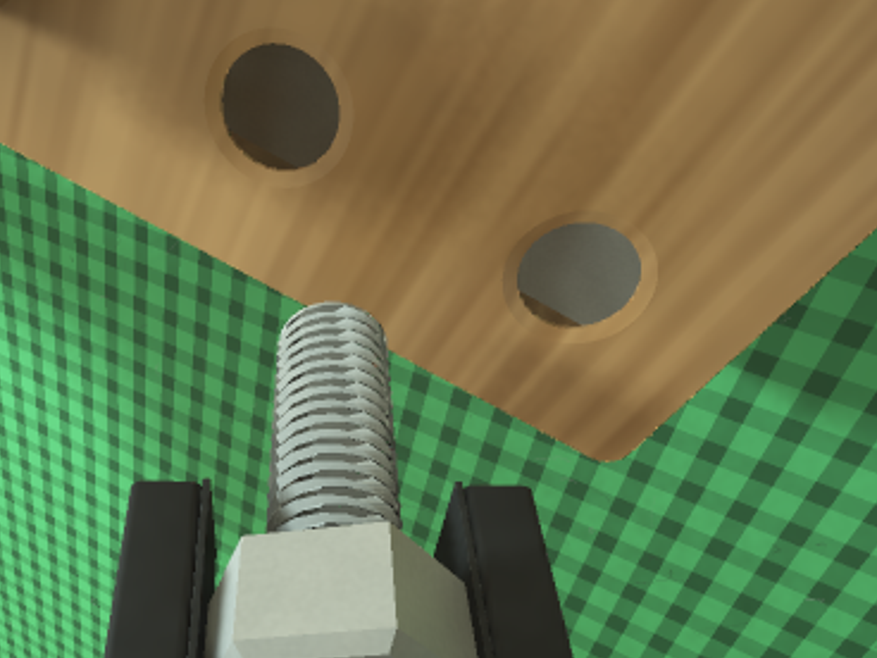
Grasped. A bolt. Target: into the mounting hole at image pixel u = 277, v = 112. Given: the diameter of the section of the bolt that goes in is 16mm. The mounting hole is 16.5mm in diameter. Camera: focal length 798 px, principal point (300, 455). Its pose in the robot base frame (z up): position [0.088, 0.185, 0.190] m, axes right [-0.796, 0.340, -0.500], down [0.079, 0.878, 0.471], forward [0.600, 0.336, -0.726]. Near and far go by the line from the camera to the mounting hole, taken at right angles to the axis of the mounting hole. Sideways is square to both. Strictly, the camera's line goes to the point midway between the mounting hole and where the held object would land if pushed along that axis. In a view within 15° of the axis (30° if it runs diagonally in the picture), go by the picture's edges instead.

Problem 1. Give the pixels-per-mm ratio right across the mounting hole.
7.7

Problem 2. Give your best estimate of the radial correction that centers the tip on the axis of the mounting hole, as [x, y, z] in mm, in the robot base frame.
[-4.0, -29.2, 6.6]

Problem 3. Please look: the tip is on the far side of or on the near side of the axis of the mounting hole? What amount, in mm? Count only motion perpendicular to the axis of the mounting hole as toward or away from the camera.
far side, 21.3 mm

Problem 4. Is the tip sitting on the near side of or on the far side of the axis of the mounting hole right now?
far side

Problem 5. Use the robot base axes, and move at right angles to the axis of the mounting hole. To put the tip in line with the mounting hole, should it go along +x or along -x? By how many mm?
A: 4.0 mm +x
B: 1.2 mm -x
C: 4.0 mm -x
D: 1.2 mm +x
C

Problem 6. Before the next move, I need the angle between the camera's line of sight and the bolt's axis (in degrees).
38.5 degrees

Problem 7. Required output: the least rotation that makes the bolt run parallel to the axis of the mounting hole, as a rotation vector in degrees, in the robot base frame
[10, 9, 0]

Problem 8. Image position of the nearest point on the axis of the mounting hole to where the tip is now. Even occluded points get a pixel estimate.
(256, 139)

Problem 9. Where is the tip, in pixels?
(332, 343)

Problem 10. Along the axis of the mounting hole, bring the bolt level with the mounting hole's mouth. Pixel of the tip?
(345, 308)

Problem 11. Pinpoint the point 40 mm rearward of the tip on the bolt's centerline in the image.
(334, 571)

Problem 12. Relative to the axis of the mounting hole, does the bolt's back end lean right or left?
right

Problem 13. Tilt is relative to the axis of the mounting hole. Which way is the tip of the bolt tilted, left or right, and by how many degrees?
Left, 13.4 degrees

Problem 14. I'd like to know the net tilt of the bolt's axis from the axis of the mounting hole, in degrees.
13.4 degrees
